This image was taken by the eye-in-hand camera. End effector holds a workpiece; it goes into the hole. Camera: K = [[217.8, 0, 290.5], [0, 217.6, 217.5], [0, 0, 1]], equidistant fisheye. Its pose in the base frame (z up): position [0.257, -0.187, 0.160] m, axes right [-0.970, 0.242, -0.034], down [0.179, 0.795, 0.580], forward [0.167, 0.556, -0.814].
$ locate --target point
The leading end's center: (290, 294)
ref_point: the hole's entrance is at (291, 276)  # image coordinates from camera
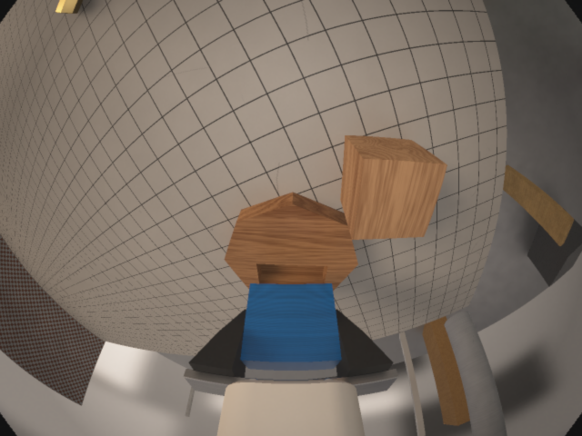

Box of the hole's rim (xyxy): [256, 263, 327, 286]
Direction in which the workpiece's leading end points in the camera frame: [0.00, -0.63, 0.78]
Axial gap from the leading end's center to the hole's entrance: 24.6 mm
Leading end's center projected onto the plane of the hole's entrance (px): (292, 269)
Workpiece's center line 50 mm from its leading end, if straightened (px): (288, 359)

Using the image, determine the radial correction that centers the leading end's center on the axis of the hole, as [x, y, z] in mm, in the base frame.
[2.4, 8.8, 0.0]

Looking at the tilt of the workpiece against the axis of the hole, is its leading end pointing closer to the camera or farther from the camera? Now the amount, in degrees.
Closer, 4°

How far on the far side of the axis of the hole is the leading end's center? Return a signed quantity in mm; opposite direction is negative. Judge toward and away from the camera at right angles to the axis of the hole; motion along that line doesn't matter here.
-9.1

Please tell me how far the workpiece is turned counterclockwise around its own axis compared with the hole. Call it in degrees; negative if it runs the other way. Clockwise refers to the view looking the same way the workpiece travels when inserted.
1

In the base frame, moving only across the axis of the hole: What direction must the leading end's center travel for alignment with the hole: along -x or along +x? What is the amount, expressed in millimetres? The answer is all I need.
+x, 2.4 mm

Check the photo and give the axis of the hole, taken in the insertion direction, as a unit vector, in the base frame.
[0.00, 0.00, -1.00]
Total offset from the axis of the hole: 9.1 mm
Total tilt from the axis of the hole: 4°
